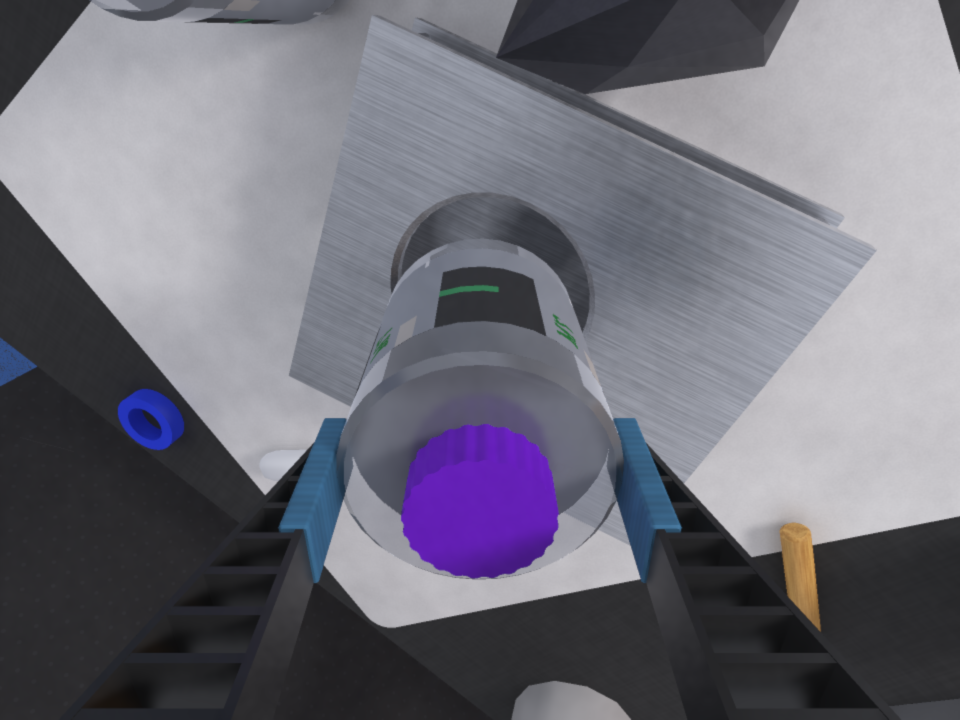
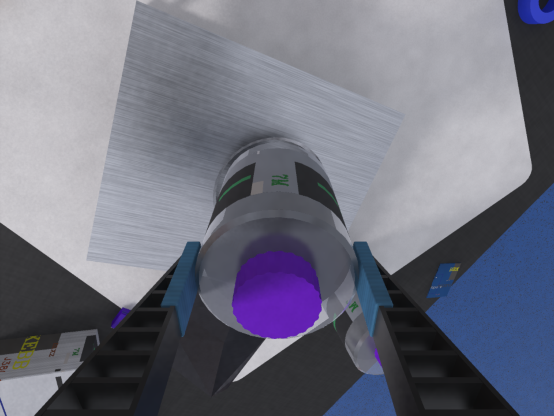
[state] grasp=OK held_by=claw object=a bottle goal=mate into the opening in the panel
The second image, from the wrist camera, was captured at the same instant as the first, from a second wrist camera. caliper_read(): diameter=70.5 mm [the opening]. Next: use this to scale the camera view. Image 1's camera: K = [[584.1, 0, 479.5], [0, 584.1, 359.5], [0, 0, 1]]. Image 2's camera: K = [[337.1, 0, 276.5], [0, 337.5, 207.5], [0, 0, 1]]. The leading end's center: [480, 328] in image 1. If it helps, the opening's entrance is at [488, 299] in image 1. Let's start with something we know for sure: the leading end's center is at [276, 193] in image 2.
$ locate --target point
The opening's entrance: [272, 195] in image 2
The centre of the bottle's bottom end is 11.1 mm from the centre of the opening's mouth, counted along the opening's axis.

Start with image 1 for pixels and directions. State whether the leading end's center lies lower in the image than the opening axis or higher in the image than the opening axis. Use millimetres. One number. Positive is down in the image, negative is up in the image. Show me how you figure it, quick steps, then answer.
Leading end at [480, 328], opening at [488, 299]
Gap along the axis ≈ 11.1 mm
Pushed straight in, it lands at [488, 315]
Its miss has a component of 16.0 px down in the image
Scale that way ≈ 2.58 px/mm
Offset = 16.0 / 2.58 = 6.2 mm
=> +6.2
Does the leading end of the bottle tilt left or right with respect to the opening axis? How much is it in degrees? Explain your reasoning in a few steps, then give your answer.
Leading end at [480, 328]
50 mm back along its center line: [480, 407]
If it were straight, that would be at [430, 406]
The difference has a component of 48.1 px right
At about 3.59 px/mm, that's 48.1 / 3.59 = 13.4 mm
Its tail end leans asin(13.4 / 50) = 16° that way, so its leading end points left
=> Left, 16 degrees
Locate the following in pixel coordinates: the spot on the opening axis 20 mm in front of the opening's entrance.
[472, 322]
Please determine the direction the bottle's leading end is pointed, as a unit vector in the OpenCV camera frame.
[0.00, -0.47, 0.88]
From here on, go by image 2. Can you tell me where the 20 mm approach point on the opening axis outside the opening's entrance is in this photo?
[281, 209]
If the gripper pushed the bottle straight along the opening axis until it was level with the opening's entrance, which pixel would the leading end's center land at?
[272, 186]
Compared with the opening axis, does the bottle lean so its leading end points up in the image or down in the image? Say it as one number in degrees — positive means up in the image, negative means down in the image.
+1
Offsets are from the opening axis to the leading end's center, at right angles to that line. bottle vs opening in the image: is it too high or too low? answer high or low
high
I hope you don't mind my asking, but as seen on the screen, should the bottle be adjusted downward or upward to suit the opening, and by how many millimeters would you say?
Downward, 6.2 mm
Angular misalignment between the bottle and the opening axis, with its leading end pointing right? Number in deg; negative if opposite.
+16
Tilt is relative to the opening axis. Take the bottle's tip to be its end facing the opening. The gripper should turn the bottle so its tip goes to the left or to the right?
So the tip goes to the left.
